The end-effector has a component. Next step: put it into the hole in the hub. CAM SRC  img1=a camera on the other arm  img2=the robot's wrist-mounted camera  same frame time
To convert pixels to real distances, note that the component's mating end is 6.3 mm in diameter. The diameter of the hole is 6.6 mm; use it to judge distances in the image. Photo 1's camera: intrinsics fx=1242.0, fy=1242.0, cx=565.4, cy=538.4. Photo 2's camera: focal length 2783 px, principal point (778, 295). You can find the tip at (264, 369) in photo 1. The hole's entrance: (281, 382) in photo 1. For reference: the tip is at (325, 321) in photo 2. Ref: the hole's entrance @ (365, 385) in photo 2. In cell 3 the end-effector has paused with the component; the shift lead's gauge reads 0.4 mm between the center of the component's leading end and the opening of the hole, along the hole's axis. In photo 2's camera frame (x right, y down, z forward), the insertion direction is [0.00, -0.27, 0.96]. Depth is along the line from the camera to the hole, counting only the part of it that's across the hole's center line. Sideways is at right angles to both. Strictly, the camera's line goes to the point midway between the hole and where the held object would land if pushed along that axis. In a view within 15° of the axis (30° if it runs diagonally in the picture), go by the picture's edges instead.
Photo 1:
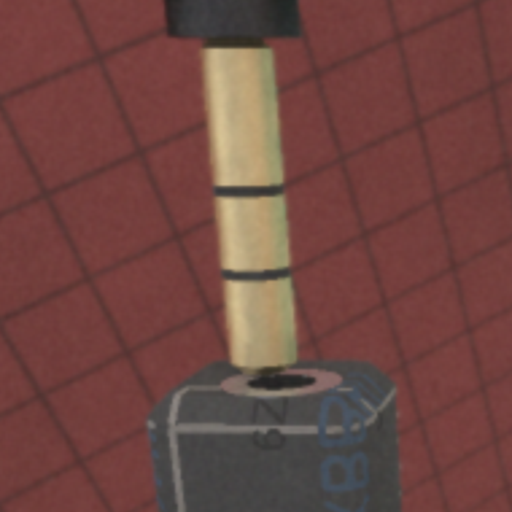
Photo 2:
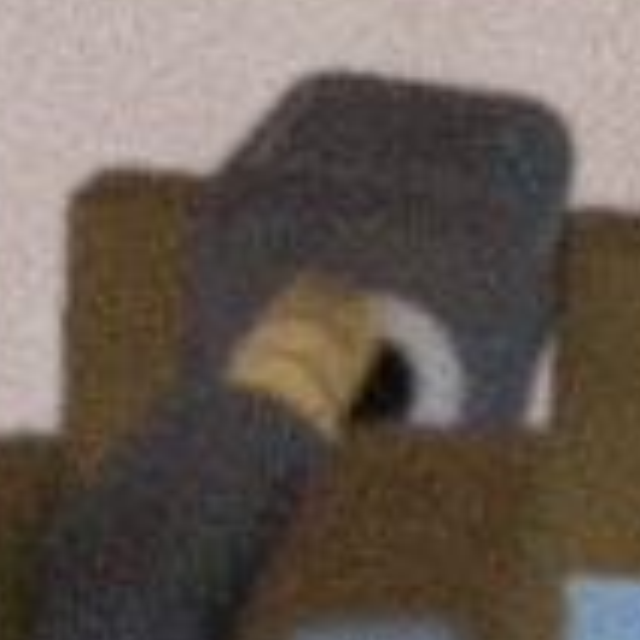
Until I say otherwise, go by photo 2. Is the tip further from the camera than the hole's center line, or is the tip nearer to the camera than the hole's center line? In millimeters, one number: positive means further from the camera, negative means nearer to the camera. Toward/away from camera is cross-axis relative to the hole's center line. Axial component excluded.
-2.5
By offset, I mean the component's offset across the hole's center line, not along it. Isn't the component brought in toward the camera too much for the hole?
Yes
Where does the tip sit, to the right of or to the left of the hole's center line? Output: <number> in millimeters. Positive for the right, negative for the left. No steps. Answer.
-3.8
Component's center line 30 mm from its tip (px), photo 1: (235, 37)
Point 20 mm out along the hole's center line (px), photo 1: (263, 162)
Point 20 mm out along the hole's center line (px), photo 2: (309, 498)
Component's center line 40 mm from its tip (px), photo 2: (182, 567)
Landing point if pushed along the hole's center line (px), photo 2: (326, 319)
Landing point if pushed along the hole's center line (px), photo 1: (265, 373)
